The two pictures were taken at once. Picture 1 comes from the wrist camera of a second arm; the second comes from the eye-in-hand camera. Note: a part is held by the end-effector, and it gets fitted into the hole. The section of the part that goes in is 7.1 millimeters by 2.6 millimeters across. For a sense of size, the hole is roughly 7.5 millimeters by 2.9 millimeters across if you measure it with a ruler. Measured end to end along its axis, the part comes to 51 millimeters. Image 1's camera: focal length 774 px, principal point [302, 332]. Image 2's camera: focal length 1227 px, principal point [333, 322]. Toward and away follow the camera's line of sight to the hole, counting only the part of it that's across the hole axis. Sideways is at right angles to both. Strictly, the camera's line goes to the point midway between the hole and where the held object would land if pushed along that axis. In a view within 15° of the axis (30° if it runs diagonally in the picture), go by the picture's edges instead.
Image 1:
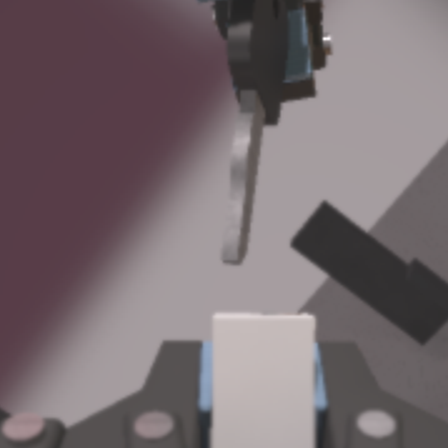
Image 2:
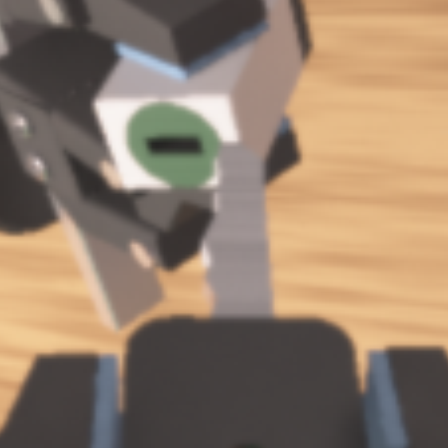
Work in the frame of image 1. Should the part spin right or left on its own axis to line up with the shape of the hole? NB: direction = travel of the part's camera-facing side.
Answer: right

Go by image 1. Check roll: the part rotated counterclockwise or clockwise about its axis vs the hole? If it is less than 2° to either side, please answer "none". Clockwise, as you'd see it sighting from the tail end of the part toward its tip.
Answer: clockwise

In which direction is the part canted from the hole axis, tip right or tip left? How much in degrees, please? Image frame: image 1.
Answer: 6.7° left

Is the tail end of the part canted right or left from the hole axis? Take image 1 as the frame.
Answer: right

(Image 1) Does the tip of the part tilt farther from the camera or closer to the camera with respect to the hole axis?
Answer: closer

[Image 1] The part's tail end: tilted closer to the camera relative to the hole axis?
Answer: no

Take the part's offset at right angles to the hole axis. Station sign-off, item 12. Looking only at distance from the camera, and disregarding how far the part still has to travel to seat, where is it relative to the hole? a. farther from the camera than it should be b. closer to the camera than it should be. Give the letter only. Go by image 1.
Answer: a
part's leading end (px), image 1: [231, 262]
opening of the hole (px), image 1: [261, 314]
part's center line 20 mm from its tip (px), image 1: [246, 145]
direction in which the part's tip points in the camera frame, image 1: [-0.10, 0.96, -0.25]
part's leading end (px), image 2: [229, 150]
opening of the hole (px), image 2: [174, 145]
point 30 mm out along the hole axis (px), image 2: [91, 302]
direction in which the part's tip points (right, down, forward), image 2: [-0.09, -0.74, 0.67]
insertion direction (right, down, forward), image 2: [0.21, -0.67, 0.71]
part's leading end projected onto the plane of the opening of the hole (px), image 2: [247, 113]
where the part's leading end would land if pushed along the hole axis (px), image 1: [230, 312]
